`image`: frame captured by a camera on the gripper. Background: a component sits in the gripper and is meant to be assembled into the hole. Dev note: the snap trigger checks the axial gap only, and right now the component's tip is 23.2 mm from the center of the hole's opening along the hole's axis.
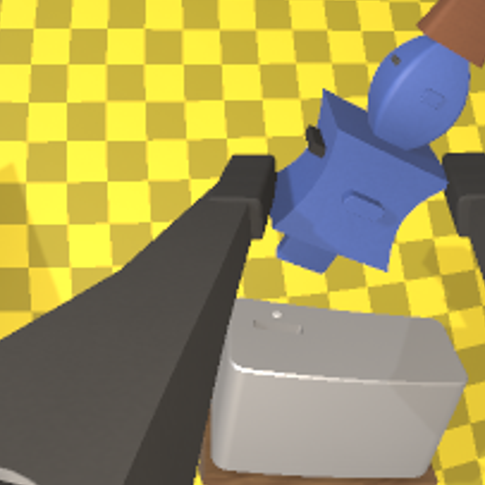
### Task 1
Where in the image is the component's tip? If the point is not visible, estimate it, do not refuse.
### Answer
(299,262)
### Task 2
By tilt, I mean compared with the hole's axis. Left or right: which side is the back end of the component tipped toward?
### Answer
Right
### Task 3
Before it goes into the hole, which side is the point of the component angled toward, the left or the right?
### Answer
It's angled toward the left.
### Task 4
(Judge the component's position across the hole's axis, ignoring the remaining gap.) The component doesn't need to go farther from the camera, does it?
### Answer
Yes, it does.
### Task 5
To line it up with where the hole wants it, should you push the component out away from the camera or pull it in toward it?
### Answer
Push out
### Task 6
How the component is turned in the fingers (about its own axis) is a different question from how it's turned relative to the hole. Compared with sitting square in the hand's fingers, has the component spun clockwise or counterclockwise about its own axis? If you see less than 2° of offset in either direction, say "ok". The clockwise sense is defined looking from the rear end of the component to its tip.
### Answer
counterclockwise
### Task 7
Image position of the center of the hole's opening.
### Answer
(278,326)
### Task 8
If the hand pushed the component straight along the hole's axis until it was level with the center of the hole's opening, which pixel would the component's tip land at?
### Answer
(278,347)
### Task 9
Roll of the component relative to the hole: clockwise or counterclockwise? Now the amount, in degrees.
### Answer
4° counterclockwise
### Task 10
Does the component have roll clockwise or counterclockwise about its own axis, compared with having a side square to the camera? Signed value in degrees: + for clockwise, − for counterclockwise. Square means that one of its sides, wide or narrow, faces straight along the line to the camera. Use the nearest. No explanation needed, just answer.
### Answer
-28
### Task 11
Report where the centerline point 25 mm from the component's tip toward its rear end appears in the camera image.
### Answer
(365,168)
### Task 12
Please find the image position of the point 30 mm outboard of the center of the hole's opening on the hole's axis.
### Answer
(304,216)
